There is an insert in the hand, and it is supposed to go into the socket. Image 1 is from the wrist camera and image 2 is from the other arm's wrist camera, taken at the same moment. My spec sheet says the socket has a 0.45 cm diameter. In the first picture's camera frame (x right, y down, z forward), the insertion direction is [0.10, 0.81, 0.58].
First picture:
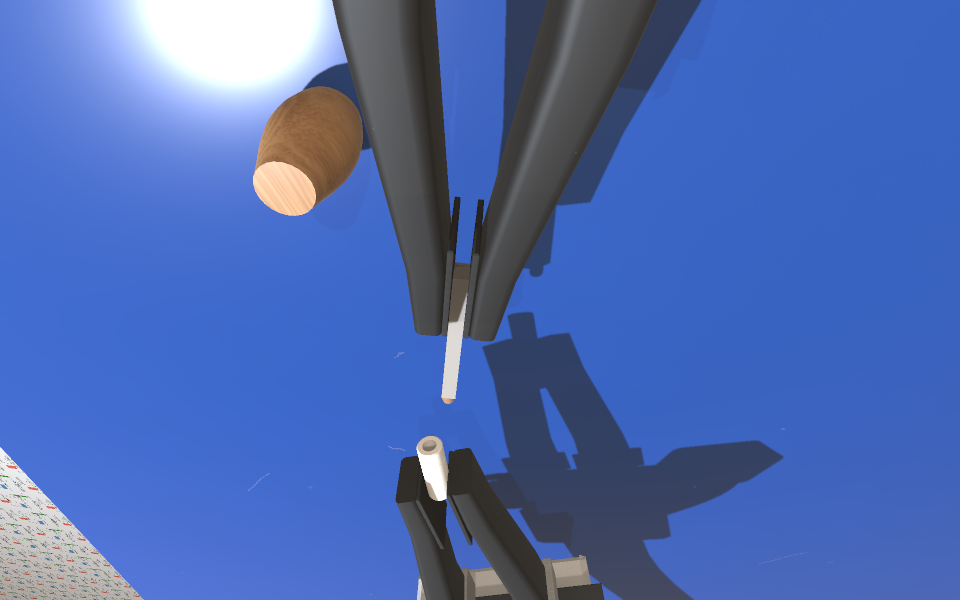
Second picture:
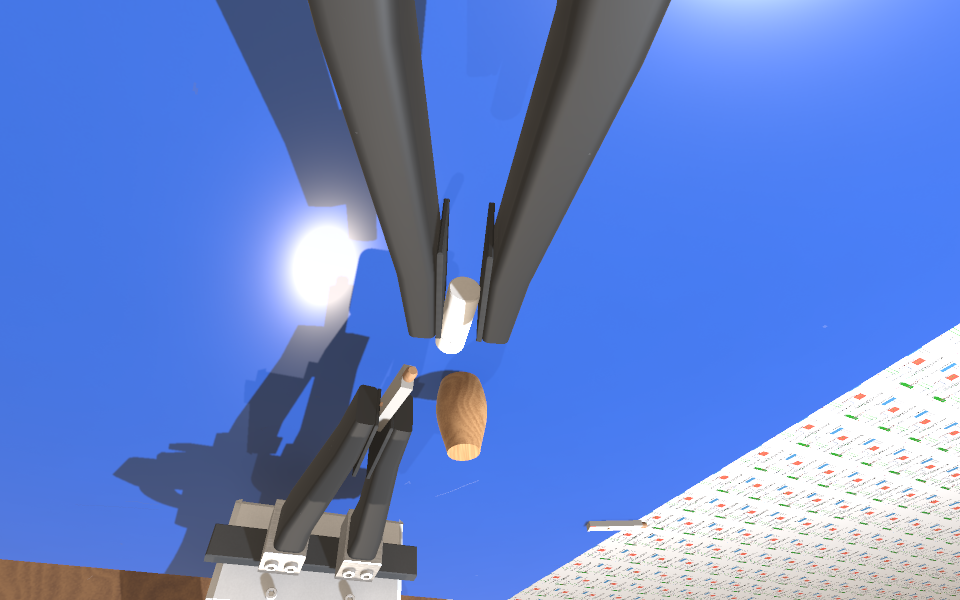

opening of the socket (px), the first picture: (429, 445)
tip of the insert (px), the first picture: (448, 400)
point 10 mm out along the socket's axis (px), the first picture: (424, 424)
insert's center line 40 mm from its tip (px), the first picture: (460, 284)
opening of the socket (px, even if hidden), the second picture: (449, 342)
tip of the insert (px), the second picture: (412, 370)
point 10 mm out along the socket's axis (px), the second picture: (444, 360)
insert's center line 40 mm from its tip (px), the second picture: (379, 416)
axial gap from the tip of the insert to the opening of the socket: 18.9 mm
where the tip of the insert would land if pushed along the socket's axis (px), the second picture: (419, 335)
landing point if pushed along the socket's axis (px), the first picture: (456, 442)

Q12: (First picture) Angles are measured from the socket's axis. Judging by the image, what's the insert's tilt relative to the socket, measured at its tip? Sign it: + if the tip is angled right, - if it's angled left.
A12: -12°

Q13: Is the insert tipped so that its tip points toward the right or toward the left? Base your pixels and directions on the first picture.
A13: Its tip points toward the left.
